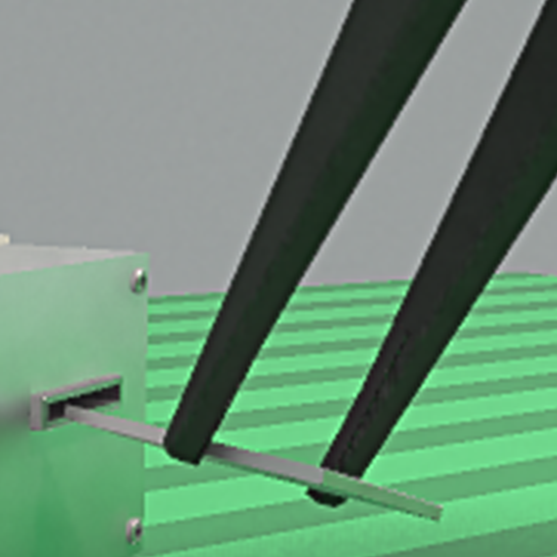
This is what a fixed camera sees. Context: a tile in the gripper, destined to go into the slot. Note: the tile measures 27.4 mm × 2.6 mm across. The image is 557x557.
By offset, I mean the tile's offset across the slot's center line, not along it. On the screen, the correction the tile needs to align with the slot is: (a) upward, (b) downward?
(a) upward
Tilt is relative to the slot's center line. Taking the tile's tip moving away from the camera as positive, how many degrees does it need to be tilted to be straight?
-29°
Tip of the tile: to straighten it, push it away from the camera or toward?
Toward
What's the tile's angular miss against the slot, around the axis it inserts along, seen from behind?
20 degrees clockwise
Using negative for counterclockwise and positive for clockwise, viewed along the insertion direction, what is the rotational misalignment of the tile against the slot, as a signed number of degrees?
+20°
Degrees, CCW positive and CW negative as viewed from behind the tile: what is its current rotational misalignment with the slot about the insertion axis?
-20°
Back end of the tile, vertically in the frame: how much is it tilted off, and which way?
5°, down
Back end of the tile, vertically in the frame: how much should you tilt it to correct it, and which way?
5°, up
